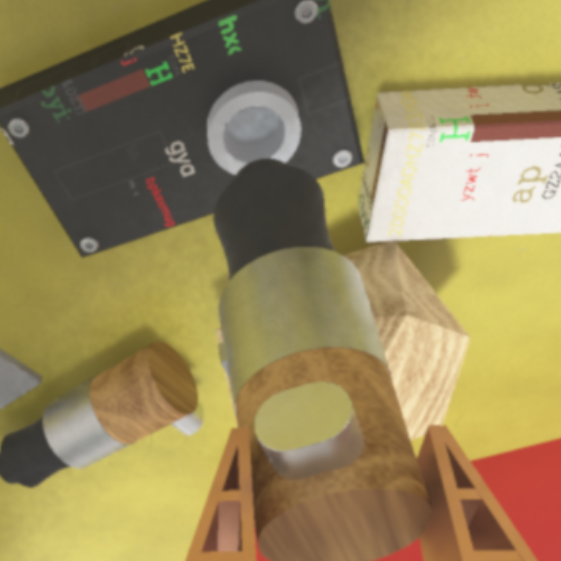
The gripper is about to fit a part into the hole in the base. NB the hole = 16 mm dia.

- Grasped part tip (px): [262, 185]
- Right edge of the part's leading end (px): [294, 178]
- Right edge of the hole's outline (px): [285, 130]
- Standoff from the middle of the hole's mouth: 30.0 mm
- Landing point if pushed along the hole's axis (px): [252, 113]
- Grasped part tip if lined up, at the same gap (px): [263, 209]

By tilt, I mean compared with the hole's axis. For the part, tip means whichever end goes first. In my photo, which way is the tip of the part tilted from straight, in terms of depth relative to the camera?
Toward the camera

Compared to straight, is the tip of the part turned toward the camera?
Yes

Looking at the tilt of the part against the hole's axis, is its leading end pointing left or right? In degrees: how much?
4 degrees left

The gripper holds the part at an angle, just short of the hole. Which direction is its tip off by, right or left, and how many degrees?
Left, 4 degrees

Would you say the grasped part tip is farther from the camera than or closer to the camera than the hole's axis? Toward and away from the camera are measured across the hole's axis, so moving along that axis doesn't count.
Closer

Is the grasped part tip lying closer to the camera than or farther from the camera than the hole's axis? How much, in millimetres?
6.5 mm closer
